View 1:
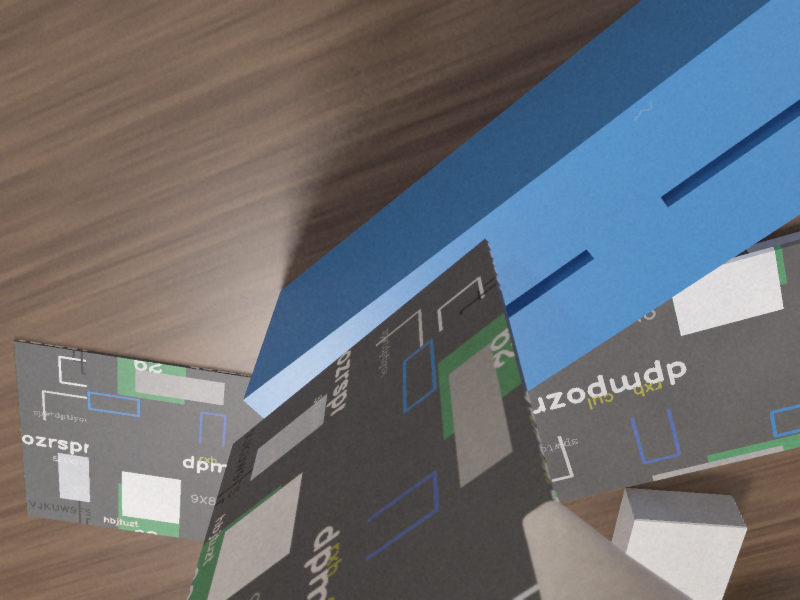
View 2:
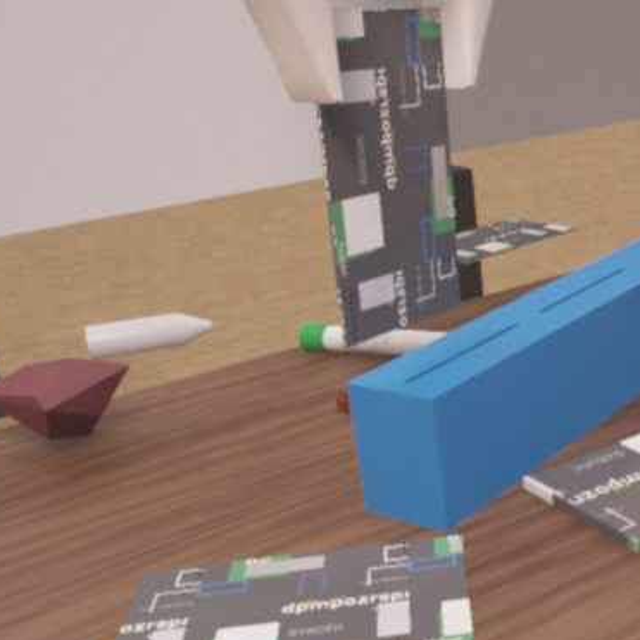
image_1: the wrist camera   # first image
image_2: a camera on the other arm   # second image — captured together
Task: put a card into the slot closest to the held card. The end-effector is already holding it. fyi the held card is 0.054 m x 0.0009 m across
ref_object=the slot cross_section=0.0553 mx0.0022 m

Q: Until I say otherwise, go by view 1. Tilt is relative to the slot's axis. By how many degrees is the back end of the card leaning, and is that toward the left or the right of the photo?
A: 2°, toward the right.

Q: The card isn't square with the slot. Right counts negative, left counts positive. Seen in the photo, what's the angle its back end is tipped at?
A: -2°

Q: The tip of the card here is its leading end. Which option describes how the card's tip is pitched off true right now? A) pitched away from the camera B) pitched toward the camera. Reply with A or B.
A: A

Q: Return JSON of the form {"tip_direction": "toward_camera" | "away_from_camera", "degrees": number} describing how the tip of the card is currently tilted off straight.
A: {"tip_direction": "away_from_camera", "degrees": 3}

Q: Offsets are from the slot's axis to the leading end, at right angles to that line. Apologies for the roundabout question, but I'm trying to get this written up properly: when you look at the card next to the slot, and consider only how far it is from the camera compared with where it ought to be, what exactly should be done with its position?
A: Move it farther from the camera

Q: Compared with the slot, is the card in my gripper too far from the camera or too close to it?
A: It's too close to the camera.

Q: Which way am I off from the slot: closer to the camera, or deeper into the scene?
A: Closer to the camera.

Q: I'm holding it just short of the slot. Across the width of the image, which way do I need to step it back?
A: To the right.

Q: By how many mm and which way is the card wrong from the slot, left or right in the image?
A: 16.1 mm left
